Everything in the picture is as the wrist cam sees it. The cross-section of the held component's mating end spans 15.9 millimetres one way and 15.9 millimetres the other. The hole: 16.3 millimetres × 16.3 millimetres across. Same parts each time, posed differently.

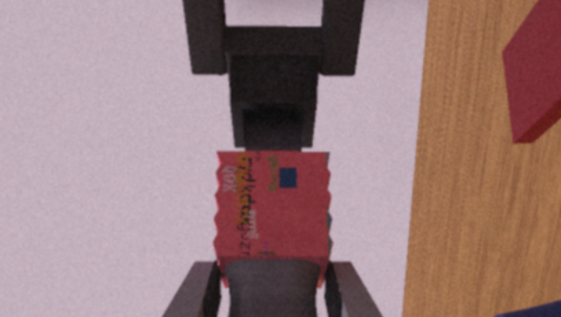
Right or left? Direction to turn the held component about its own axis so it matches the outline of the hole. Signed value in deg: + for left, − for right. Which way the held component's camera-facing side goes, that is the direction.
0

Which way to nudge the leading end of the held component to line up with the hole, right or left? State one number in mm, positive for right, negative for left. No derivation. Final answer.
0

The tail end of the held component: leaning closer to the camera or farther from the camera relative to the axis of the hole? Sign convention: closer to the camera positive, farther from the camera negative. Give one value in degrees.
0

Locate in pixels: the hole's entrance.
(273, 127)

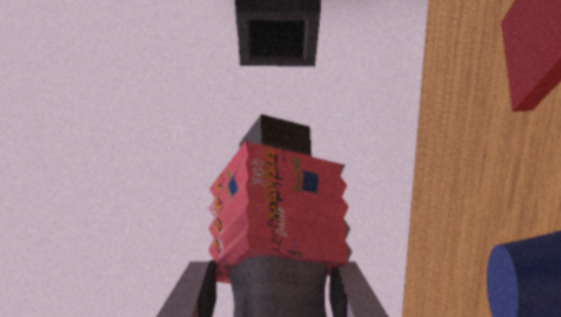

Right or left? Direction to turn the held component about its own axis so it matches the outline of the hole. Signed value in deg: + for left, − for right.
25

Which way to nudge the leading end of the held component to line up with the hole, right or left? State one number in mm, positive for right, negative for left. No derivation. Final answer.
1

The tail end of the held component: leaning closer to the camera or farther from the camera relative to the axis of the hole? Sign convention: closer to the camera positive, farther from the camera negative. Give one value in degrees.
1

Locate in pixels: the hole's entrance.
(277, 41)

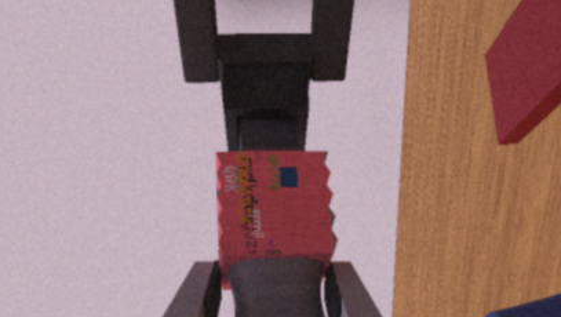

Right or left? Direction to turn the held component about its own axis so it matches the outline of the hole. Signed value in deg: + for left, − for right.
4

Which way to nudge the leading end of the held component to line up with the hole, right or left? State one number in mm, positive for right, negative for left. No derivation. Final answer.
0

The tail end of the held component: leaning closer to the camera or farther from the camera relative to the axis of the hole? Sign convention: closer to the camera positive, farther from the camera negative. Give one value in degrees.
1

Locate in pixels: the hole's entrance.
(266, 132)

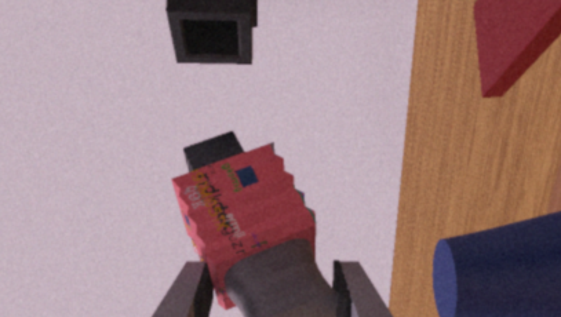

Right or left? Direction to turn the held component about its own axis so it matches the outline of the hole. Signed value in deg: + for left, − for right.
-1

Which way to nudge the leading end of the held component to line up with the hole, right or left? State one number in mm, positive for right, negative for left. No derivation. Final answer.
-1

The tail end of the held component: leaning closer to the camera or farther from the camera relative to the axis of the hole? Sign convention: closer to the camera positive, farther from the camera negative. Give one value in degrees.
16

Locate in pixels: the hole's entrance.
(211, 40)
